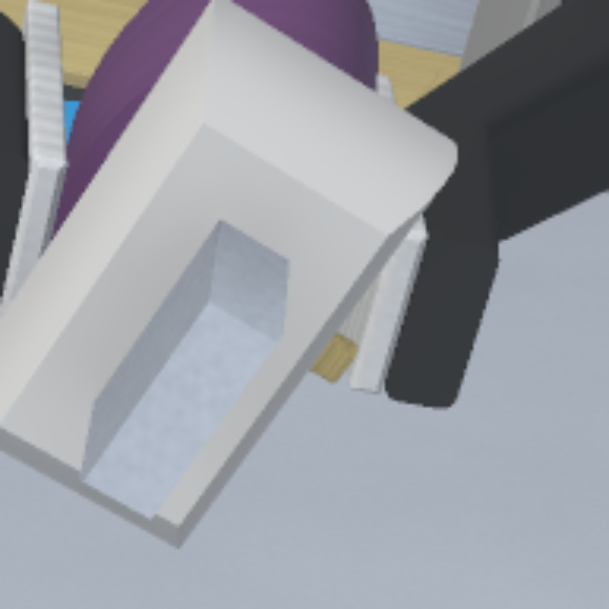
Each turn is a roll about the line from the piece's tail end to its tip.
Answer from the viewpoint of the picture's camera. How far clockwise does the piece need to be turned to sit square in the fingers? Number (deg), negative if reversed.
-19
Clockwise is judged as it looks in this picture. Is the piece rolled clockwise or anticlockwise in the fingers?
Clockwise
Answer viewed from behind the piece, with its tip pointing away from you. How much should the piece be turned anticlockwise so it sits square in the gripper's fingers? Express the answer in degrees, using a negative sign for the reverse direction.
-19
